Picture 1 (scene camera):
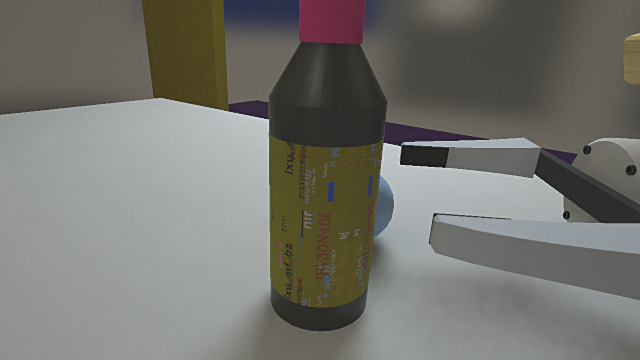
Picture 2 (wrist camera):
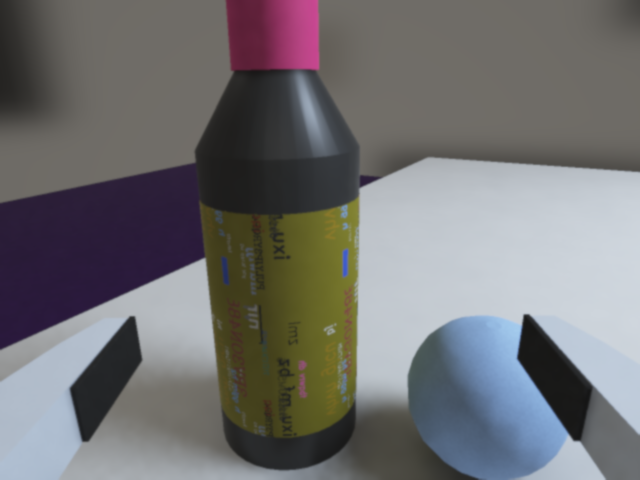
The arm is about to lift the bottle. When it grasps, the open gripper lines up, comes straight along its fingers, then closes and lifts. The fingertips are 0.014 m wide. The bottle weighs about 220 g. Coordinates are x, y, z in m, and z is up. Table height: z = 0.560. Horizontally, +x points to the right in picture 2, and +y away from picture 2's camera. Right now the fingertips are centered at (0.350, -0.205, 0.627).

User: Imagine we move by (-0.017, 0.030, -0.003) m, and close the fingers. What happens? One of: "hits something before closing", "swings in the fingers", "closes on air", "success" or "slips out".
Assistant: slips out

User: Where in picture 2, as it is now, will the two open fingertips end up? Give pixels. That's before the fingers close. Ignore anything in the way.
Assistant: (125, 300) and (430, 298)

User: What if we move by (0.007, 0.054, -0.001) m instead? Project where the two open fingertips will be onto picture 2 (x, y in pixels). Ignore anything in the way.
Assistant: (211, 265) and (479, 263)

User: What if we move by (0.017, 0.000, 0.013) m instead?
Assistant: (195, 294) and (590, 292)
